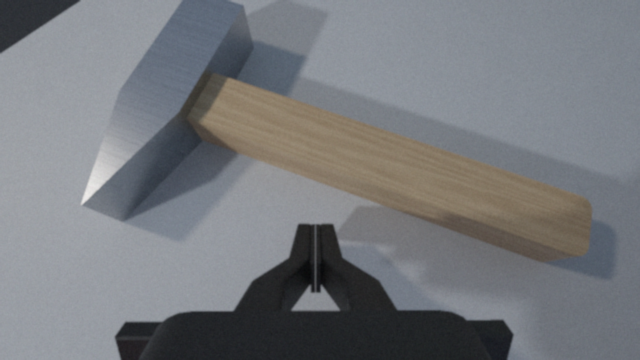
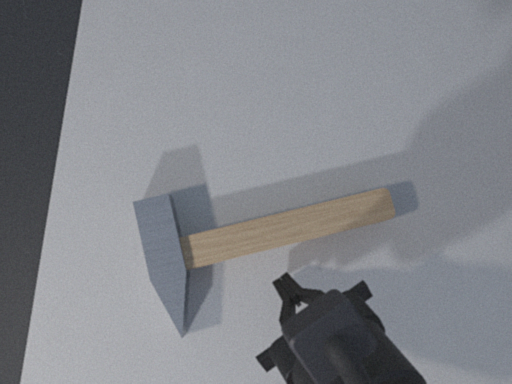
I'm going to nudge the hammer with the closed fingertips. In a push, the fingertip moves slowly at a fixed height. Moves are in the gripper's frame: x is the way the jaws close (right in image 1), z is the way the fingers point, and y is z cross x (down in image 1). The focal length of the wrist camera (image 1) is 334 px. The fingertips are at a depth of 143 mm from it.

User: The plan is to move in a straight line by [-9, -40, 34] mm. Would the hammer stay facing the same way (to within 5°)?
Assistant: No

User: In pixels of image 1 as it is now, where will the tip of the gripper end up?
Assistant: [297, 127]
